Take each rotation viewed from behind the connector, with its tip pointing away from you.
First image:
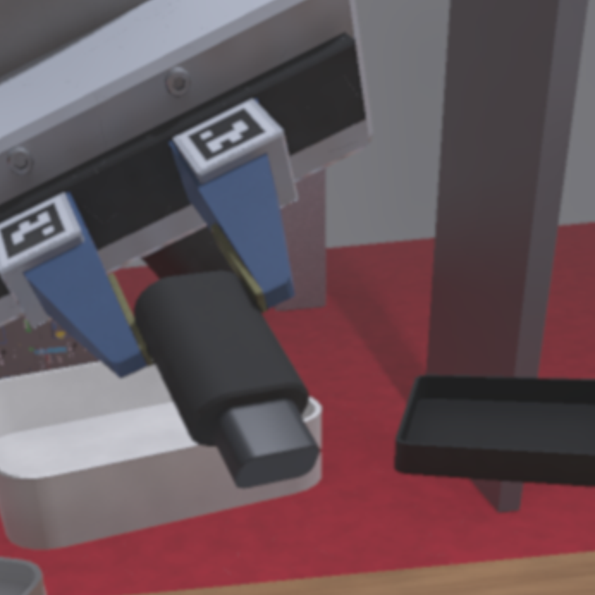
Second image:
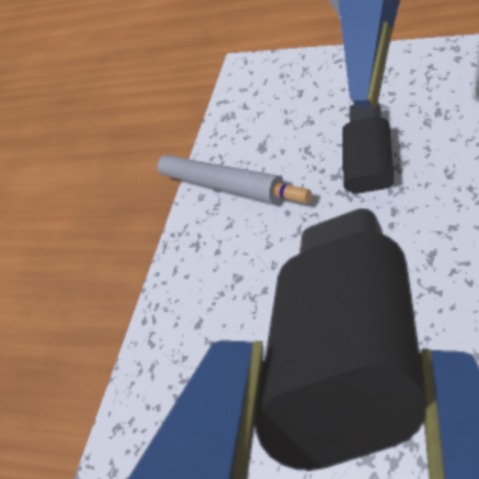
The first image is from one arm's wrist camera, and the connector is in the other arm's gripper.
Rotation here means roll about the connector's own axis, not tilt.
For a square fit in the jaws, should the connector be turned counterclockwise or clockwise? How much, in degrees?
clockwise, 25 deg
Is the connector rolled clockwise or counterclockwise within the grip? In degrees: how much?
counterclockwise, 25 deg
